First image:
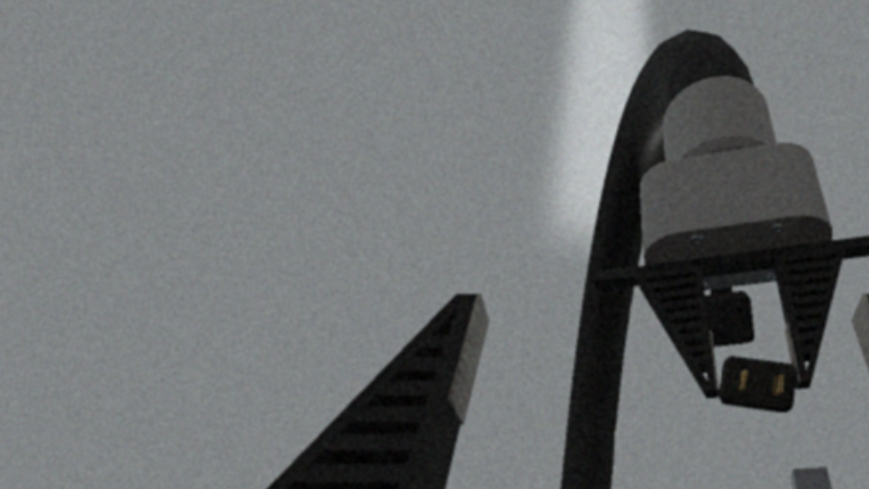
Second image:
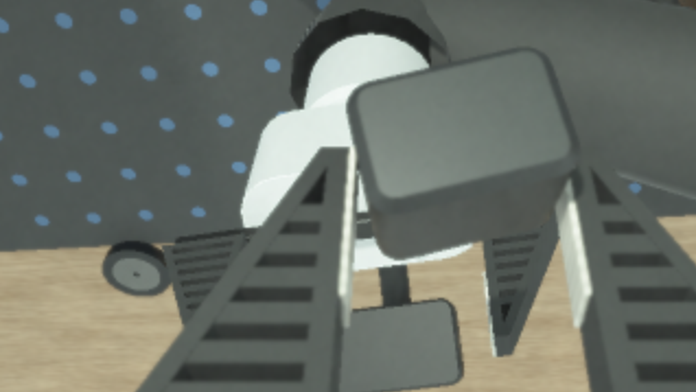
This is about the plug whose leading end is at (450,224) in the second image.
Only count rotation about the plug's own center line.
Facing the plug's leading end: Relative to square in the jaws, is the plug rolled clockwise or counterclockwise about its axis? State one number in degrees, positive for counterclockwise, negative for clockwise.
-14
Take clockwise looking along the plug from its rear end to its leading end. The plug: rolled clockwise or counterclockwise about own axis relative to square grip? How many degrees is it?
counterclockwise, 14 degrees
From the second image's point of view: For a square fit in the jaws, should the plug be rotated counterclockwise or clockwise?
clockwise
